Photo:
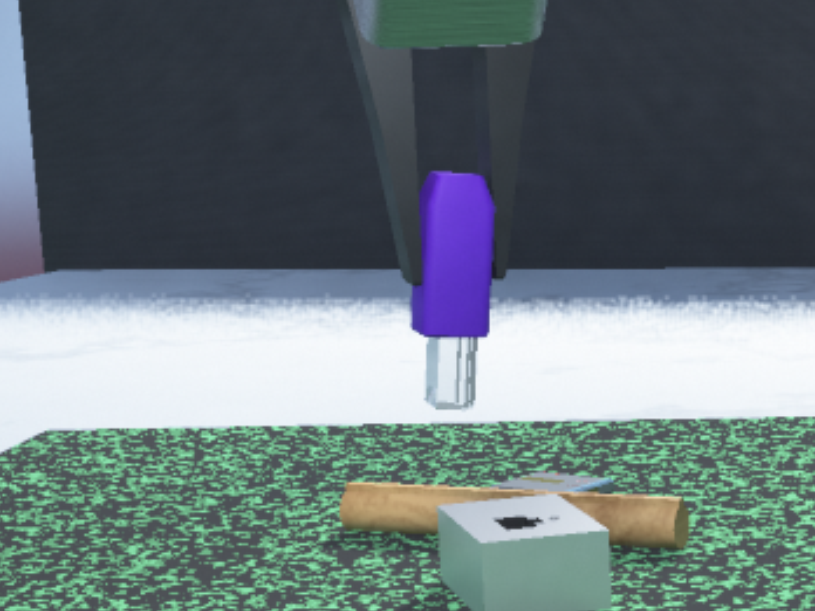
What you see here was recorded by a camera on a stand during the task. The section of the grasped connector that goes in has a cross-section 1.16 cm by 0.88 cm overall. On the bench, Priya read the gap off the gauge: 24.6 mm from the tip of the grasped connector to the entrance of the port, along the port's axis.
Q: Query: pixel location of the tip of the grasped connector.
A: (445, 406)

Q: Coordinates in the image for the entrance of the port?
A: (515, 522)

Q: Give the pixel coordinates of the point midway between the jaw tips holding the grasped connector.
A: (454, 280)

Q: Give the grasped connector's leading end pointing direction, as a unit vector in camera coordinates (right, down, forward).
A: [-0.05, 0.98, 0.21]

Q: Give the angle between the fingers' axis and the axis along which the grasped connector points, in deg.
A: 6°

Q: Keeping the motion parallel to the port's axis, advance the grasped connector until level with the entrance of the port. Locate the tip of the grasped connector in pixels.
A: (452, 521)

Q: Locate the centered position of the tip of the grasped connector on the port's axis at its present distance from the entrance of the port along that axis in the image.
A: (509, 406)

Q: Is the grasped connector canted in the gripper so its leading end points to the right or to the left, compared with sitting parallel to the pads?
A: left

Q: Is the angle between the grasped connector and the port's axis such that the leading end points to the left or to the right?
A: left

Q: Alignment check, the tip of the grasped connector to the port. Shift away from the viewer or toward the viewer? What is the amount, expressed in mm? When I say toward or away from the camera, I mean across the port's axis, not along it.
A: Hard to tell from this view: probably between 8.0 mm toward and 2.0 mm away. I'd look again from closer, or from another side.
